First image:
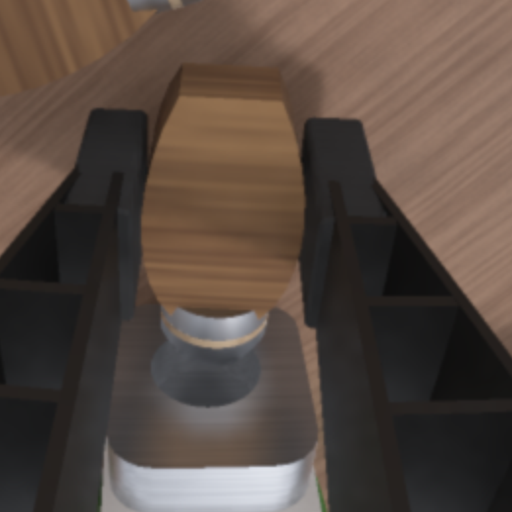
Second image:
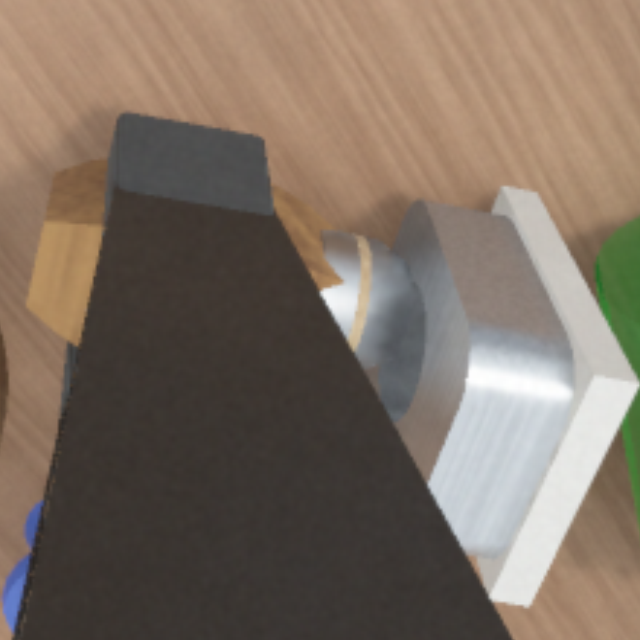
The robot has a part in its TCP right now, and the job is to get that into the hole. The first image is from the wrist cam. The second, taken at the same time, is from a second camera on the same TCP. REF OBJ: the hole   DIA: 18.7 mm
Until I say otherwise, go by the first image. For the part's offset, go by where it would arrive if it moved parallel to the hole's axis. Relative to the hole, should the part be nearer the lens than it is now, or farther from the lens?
Nearer
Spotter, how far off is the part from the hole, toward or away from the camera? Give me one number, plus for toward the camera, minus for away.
-7 mm
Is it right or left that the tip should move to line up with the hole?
Left
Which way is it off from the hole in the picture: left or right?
Right
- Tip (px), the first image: [212, 338]
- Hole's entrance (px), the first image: [205, 367]
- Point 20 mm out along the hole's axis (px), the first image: [210, 277]
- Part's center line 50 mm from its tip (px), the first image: [230, 82]
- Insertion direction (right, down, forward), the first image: [-0.02, 0.89, 0.45]
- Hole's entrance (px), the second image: [401, 351]
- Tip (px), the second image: [393, 310]
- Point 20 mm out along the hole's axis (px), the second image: [256, 324]
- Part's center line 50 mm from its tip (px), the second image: [41, 239]
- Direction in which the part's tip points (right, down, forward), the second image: [0.98, 0.21, 0.07]
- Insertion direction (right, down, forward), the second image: [0.98, 0.20, 0.06]
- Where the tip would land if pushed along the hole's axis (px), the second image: [395, 310]
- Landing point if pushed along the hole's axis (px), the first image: [211, 339]
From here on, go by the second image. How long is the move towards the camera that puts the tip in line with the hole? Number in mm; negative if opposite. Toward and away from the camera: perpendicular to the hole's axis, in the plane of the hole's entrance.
5
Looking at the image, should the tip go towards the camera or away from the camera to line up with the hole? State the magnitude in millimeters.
Towards, 5 mm
